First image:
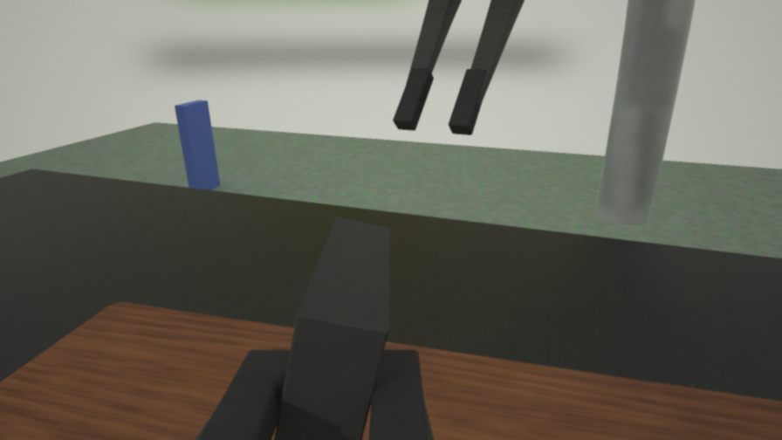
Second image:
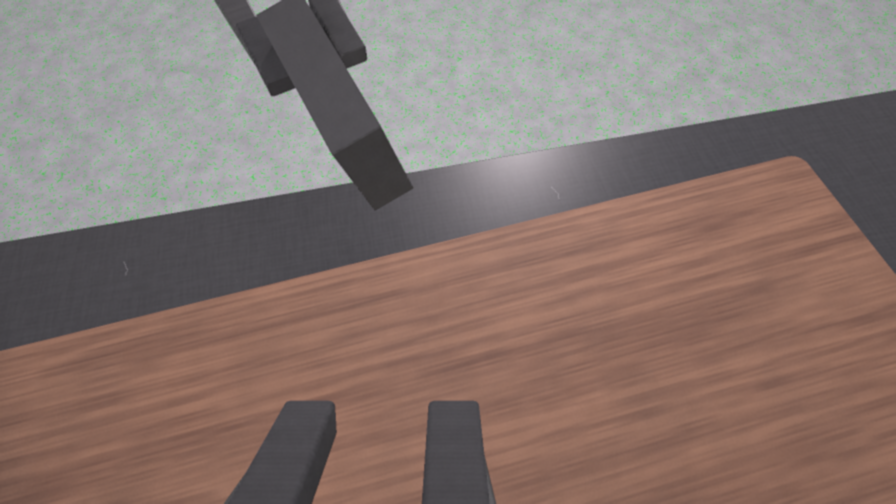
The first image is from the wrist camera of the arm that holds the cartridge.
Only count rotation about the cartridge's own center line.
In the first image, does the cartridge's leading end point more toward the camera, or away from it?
away

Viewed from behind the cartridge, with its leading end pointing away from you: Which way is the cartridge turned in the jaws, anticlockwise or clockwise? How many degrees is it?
clockwise, 12.4°

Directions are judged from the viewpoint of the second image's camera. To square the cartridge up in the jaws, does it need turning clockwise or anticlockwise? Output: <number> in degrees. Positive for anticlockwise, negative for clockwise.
-12.4
